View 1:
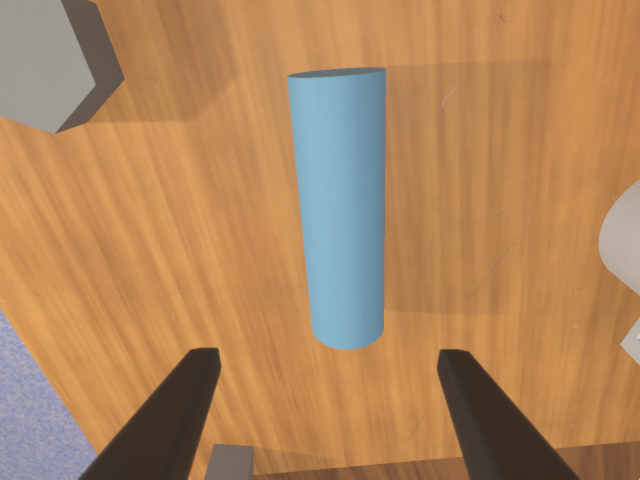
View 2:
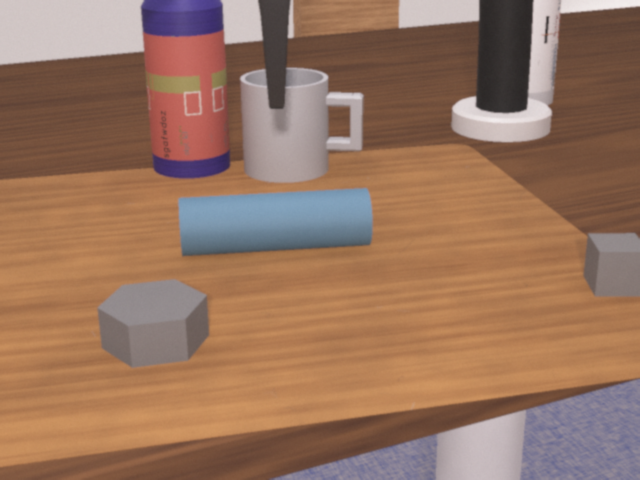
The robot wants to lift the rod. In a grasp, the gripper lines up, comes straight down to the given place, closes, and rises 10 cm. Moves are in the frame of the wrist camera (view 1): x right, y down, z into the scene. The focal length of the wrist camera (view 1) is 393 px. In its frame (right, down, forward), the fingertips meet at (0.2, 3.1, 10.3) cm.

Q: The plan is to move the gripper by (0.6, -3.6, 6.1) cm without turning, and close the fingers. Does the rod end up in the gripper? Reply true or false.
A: false

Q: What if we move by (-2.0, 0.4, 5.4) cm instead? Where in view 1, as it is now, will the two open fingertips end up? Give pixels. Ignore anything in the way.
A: (204, 327) and (347, 328)

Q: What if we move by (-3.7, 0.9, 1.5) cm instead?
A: (109, 370) and (297, 372)
